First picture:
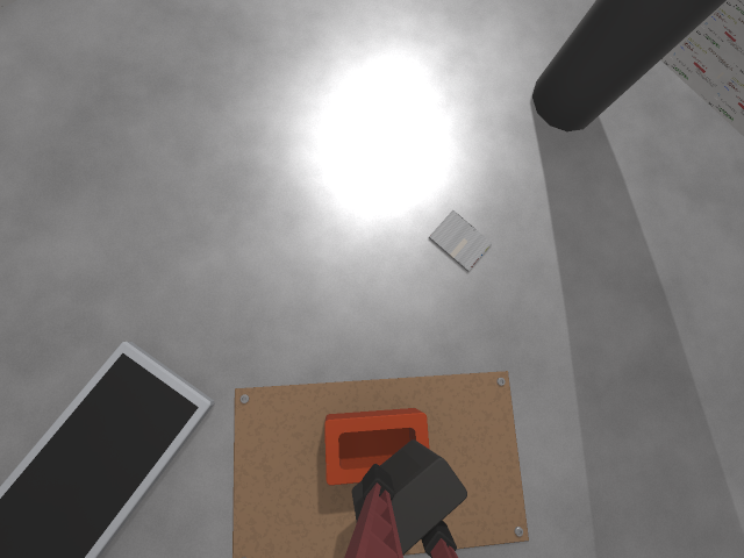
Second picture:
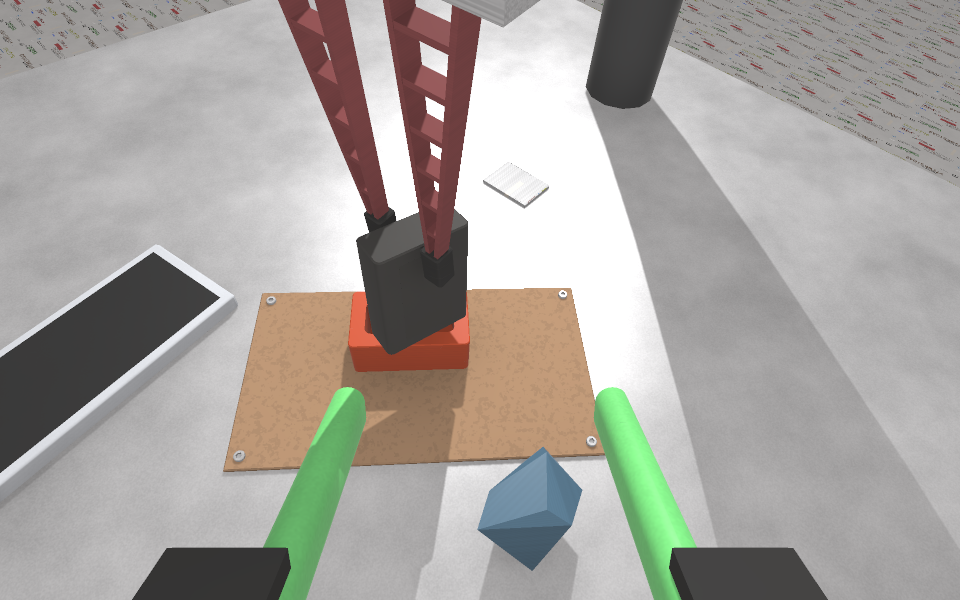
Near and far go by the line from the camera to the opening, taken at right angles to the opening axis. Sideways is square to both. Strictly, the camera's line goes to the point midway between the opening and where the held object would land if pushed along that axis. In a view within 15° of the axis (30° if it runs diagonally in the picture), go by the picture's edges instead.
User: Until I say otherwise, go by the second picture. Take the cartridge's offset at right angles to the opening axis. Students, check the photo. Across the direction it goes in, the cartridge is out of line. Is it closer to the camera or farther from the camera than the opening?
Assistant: Closer
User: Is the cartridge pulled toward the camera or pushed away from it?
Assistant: pulled
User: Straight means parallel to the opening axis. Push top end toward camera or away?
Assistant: toward
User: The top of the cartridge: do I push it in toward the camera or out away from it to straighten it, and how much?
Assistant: In toward the camera, 4 degrees
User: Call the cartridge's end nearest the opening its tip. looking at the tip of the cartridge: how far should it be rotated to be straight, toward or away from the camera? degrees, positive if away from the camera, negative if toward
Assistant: +4°
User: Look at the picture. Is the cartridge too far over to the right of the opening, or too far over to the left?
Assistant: right
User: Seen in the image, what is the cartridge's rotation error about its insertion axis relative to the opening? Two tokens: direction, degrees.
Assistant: anticlockwise 32
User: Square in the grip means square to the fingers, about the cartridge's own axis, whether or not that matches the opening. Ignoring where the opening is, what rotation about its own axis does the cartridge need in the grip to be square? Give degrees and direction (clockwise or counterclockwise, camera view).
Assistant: 15° counterclockwise
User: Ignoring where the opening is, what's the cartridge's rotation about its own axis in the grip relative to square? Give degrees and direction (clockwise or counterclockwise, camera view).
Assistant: 15° clockwise
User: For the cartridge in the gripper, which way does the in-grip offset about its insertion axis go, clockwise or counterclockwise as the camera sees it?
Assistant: clockwise
